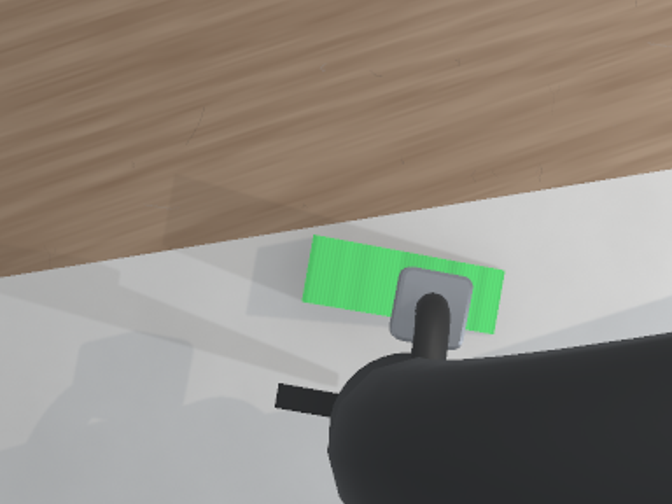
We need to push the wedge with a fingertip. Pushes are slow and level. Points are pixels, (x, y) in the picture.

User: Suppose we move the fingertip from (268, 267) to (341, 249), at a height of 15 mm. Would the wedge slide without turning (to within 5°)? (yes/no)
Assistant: no
